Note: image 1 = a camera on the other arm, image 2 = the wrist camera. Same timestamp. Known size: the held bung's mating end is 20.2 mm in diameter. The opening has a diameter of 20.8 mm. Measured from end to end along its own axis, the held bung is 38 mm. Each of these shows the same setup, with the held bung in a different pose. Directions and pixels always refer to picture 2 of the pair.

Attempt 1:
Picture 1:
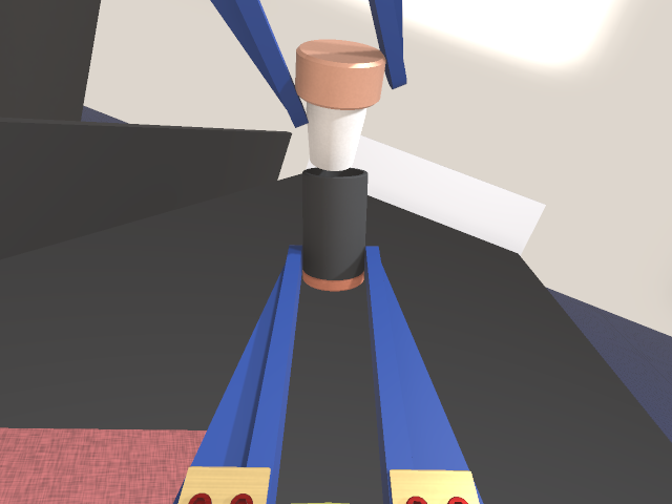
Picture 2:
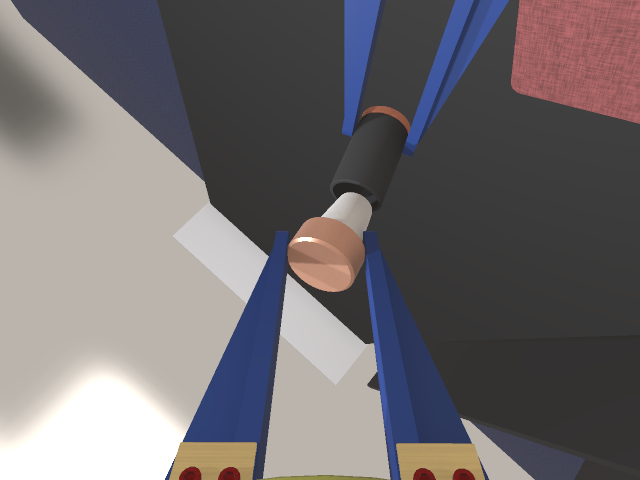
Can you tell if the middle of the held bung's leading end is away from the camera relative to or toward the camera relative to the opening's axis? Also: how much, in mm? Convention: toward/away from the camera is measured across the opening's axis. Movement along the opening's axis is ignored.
away, 2 mm

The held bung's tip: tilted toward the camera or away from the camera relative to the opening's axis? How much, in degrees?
away, 18 deg

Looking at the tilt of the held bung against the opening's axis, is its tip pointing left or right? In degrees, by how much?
right, 6 deg
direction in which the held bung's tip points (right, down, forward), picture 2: [0.42, -0.65, 0.64]
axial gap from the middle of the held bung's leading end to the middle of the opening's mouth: 4 mm

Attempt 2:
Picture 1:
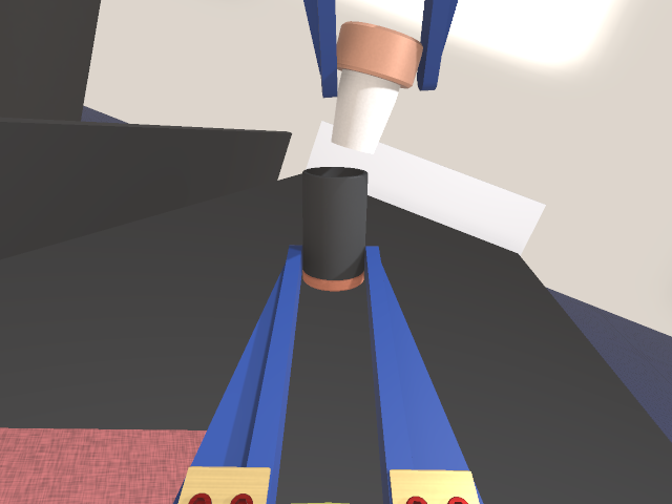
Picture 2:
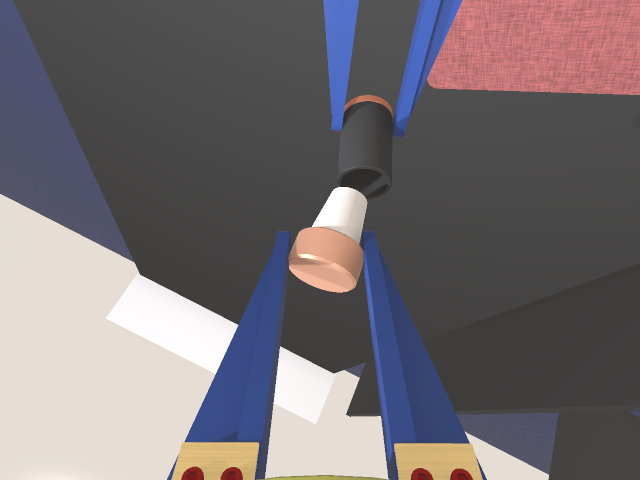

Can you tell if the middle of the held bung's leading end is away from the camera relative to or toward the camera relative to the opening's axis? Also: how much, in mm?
toward, 1 mm

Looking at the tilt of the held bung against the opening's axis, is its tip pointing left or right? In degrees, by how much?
right, 14 deg
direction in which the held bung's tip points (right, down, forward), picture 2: [0.33, -0.83, 0.45]
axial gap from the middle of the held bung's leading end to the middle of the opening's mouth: 9 mm
